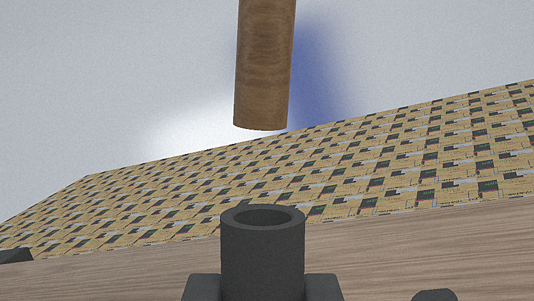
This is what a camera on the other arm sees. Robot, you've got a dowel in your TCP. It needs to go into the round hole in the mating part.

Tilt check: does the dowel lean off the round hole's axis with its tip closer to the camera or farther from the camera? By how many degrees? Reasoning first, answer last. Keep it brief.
If it were straight, the dowel would be seen about 82° from end-on
It's seen about 79° from end-on
Its rear end leans 82 - 79 = 3° closer to the camera, so its tip points farther from the camera
Final answer: farther, 3°
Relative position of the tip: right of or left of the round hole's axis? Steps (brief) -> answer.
Tip at [259, 125], round hole at [262, 215]
Gap along the axis ≈ 23.5 mm
Pushed straight in, it lands at [259, 213]
Its miss has a component of 2.6 px left
Scale that way ≈ 3.83 px/mm
Offset = 2.6 / 3.83 = 0.7 mm
Final answer: left
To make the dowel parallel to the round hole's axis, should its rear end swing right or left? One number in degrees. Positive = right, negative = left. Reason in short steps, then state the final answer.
Tip at [259, 125]
20 mm back along its center line: [264, 44]
If it were straight, that would be at [259, 44]
The difference has a component of 5.0 px right
At about 4.07 px/mm, that's 5.0 / 4.07 = 1.2 mm
Its rear end leans asin(1.2 / 20) = 3° that way, so its tip points left
Final answer: -3
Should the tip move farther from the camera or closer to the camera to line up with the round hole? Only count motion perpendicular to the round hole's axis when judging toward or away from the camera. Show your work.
Tip at [259, 125], round hole at [262, 215]
Gap along the axis ≈ 23.5 mm
Pushed straight in, it lands at [259, 213]
Its miss has a component of 1.8 px farther from the camera
Scale that way ≈ 1.19 px/mm
Offset = 1.8 / 1.19 = 1.5 mm
Final answer: closer
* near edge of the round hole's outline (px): [262, 225]
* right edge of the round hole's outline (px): [291, 215]
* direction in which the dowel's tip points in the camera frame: [-0.06, 0.97, 0.24]
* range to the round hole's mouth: 13.0 cm
